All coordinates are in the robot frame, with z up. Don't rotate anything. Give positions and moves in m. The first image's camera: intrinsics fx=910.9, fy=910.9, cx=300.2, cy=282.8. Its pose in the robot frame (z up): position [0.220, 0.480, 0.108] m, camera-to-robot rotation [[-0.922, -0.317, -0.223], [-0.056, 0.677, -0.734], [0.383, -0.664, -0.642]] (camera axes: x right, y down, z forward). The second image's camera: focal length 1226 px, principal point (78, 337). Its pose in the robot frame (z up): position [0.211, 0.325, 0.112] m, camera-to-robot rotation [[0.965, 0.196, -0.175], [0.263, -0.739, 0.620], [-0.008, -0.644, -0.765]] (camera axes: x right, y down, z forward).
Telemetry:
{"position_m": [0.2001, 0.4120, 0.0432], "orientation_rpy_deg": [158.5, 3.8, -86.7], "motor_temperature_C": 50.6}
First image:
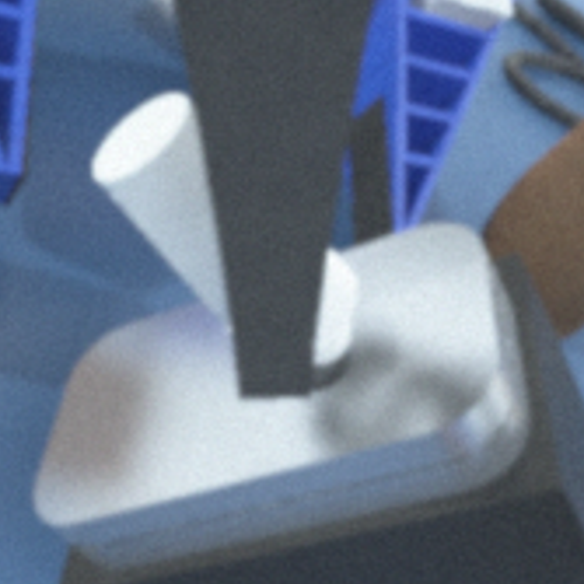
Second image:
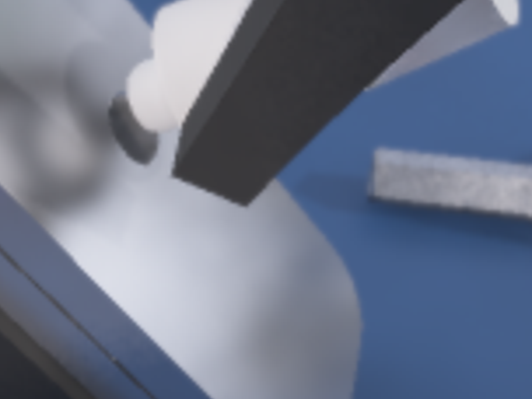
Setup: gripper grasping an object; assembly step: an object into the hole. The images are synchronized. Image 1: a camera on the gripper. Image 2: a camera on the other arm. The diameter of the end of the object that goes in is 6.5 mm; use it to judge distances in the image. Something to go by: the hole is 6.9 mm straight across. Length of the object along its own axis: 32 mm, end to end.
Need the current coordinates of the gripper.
[0.2001, 0.4120, 0.0432]
